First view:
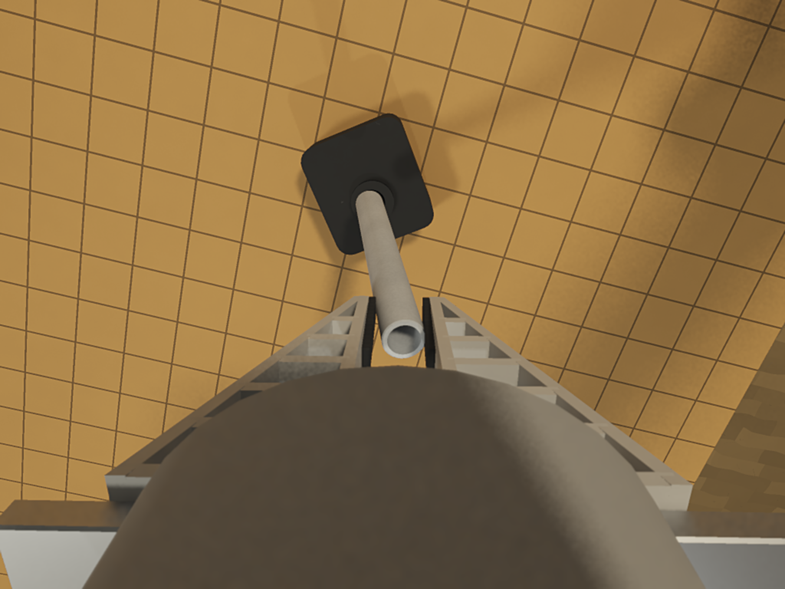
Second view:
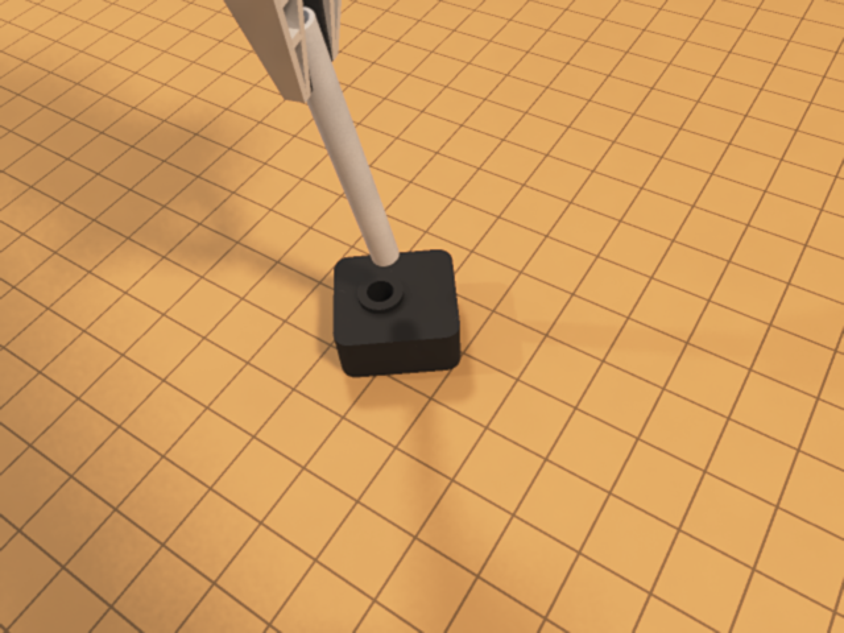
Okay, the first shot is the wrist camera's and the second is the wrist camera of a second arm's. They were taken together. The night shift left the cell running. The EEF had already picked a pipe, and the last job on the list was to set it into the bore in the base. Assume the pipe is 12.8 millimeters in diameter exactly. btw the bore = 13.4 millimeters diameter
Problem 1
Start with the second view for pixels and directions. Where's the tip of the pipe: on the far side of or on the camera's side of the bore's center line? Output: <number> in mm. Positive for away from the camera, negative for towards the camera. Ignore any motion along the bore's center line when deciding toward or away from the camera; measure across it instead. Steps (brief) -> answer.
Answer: The second view: tip at [385, 254], bore at [380, 291]
The first view: tip at [369, 203], bore at [372, 202]
Let g be the gap along the axis, d the offset away from the second view's camera, and s the offset to the right in the second view
s ≈ 5.0 mm
In the second view it looks 16.0 mm out along the axis: 0.63 g + 0.77 d - 0.01 s = 16.0
In the first view it looks -1.3 mm across the axis (right is positive): -0.79 d - 0.62 s = -1.3
Solving: g = 28.3 mm, d = -2.3 mm
Answer: -2.3
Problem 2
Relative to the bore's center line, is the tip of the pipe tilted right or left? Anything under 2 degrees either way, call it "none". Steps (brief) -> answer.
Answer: Tip at [385, 254]
50 mm back along its center line: [356, 180]
If it were straight, that would be at [373, 170]
The difference has a component of 17.8 px left
At about 2.52 px/mm, that's 17.8 / 2.52 = 7.1 mm
Its tail end leans asin(7.1 / 50) = 8° that way, so its tip points right
Answer: right
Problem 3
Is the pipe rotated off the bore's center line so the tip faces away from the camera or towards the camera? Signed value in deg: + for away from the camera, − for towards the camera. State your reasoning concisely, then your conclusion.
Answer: If it were straight, the pipe would be seen about 42° from end-on
It's seen about 39° from end-on
Its tail end leans 42 - 39 = 3° towards the camera, so its tip points away from the camera
Answer: 3
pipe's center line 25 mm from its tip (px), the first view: [373, 221]
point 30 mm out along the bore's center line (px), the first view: [369, 216]
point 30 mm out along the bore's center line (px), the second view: [373, 249]
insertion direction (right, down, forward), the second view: [0.08, 0.59, 0.80]
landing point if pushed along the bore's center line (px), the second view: [391, 293]
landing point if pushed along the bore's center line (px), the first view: [371, 192]
